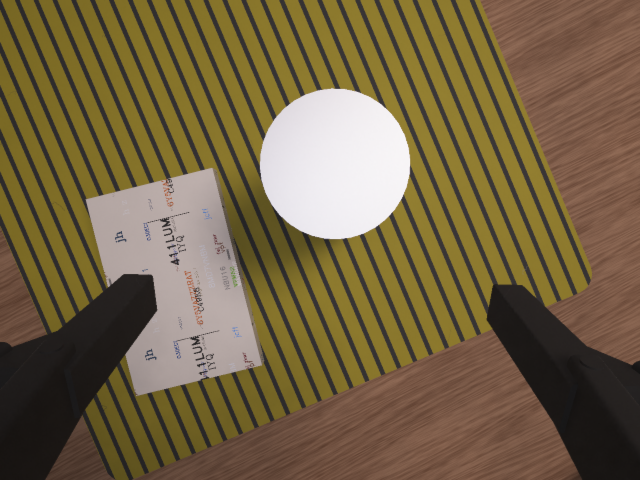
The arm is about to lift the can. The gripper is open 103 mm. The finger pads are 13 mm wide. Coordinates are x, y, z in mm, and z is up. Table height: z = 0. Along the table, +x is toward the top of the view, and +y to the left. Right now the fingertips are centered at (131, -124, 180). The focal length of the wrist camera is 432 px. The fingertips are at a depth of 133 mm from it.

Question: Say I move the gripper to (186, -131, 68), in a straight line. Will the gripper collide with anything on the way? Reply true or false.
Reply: false

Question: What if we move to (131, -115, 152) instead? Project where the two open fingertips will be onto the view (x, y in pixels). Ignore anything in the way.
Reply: (160, 282) and (437, 290)

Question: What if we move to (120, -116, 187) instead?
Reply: (119, 334) and (471, 344)

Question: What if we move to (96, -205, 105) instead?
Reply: (384, 344) and (599, 350)

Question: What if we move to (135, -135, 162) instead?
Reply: (207, 274) and (502, 283)
